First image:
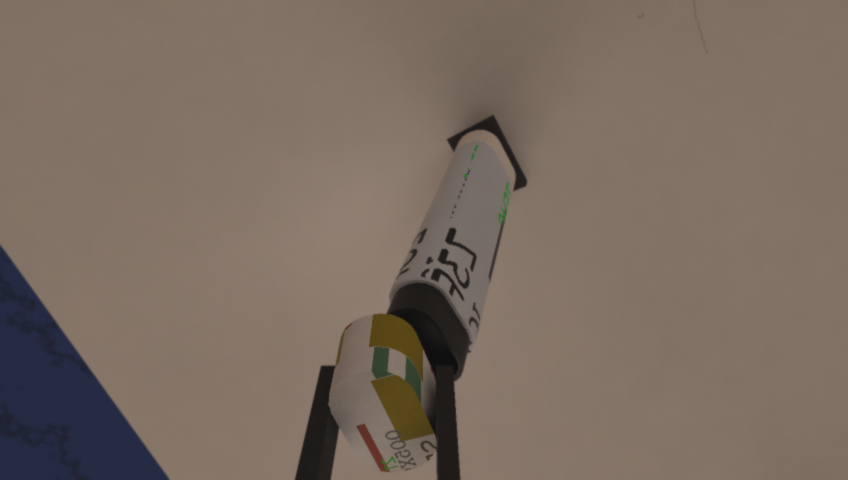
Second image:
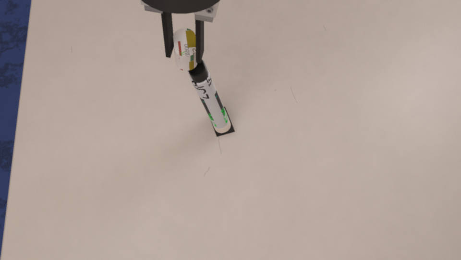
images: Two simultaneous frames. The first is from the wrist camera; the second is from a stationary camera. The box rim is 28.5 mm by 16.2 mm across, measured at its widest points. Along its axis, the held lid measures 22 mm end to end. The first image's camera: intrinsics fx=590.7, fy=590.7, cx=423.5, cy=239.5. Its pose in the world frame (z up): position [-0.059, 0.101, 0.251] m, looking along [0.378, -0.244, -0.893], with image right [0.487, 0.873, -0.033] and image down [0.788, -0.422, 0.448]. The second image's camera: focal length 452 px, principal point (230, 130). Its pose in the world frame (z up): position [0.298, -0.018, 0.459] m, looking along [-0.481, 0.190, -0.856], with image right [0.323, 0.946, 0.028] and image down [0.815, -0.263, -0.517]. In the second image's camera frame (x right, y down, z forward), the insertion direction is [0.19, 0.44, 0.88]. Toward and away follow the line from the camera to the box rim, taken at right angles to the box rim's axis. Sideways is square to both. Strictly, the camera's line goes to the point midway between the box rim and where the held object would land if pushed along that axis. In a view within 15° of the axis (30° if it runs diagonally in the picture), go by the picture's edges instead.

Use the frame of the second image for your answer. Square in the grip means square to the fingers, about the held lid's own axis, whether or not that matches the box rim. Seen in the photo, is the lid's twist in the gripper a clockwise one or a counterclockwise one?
It's a counterclockwise twist.
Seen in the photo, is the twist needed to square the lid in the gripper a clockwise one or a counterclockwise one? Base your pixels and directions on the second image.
It's a clockwise twist.
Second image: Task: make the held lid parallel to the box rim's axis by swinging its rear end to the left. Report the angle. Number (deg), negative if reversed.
14
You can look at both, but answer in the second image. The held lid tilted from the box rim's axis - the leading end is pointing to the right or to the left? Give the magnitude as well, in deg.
left, 14°
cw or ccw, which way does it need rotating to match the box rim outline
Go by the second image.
ccw
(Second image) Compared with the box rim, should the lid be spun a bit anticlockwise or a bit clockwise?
anticlockwise
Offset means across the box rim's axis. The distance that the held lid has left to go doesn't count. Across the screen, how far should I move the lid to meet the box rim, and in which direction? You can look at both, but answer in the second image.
4.9 mm to the right
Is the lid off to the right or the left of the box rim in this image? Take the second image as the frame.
The left
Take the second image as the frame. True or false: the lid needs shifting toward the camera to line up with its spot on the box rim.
True
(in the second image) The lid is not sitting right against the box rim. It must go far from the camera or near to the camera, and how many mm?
Near to the camera, by 5.3 mm.
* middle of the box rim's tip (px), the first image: (422, 348)
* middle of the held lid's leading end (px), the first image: (388, 362)
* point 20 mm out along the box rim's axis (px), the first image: (403, 403)
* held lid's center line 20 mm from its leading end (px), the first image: (384, 419)
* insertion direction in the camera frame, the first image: [0.23, -0.53, 0.81]
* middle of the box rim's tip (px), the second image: (194, 64)
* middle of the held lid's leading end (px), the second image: (185, 56)
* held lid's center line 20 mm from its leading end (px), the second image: (185, 43)
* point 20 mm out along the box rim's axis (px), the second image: (189, 51)
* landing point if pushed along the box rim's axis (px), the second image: (188, 62)
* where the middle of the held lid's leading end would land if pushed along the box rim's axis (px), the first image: (398, 339)
